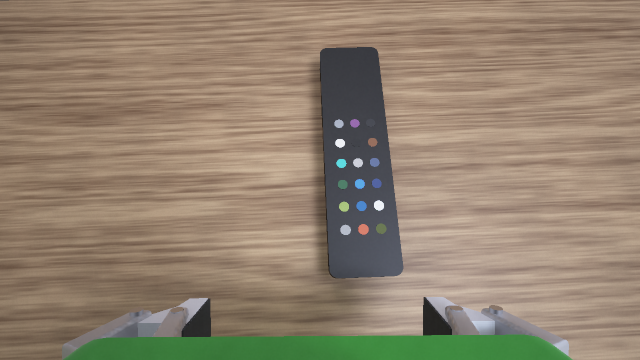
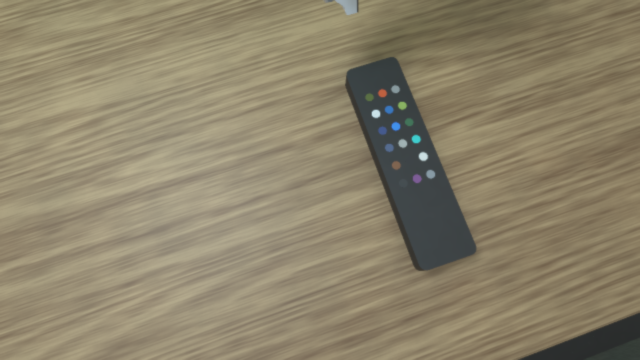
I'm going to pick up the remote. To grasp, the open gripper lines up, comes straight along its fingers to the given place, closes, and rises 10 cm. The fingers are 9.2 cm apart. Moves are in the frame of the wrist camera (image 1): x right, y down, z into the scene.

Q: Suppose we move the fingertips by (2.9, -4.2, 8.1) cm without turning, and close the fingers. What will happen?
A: It's held firmly, and lifts cleanly.

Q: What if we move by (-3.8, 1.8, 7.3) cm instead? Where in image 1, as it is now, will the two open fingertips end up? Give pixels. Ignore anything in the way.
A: (193, 295) and (329, 294)

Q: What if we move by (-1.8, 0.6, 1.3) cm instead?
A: (182, 319) and (376, 317)

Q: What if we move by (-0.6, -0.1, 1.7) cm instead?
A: (212, 300) and (400, 299)

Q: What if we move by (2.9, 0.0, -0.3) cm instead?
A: (278, 321) and (493, 320)

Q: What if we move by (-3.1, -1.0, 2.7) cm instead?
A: (170, 277) and (347, 276)

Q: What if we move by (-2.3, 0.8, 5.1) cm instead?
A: (203, 294) and (356, 293)
